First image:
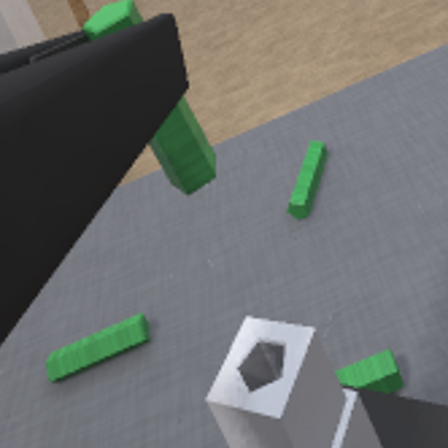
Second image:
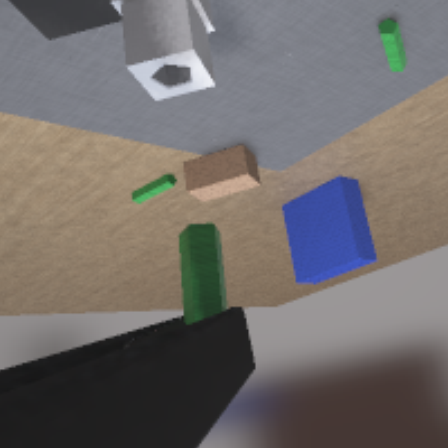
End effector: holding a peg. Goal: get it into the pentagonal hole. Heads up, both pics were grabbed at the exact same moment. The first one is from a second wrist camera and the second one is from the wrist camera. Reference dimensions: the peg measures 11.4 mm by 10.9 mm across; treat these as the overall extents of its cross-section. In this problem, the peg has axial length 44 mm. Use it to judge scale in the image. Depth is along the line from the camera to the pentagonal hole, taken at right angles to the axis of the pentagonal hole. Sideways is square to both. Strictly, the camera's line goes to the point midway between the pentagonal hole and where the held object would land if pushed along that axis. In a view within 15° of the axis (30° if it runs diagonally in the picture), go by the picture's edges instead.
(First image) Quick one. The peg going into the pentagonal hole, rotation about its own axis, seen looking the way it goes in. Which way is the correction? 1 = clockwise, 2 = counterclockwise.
1
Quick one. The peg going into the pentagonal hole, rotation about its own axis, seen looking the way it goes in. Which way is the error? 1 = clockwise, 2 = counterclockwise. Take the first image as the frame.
2
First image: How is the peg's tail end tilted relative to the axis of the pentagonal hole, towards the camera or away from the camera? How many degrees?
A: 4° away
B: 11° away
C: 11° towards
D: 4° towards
D
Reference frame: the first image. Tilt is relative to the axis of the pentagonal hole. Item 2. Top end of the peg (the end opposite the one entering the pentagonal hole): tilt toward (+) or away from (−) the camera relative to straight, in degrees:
4°
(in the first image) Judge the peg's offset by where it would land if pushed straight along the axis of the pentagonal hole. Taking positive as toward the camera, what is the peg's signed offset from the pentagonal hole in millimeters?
-4.1 mm
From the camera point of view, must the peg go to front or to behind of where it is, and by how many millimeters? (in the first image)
To front, 4.1 mm
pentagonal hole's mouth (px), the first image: [261, 363]
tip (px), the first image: [197, 175]
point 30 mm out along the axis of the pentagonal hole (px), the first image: [211, 257]
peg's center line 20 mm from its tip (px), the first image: [158, 105]
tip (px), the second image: [199, 230]
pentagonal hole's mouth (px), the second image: [173, 76]
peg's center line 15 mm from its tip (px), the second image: [204, 282]
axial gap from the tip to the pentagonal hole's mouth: 46.3 mm
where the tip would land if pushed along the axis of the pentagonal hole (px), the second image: [181, 87]
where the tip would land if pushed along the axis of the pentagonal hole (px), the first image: [272, 337]
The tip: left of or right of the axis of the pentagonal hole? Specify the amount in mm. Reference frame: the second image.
1.9 mm right
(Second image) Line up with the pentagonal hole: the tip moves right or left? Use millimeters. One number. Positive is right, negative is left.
-1.9
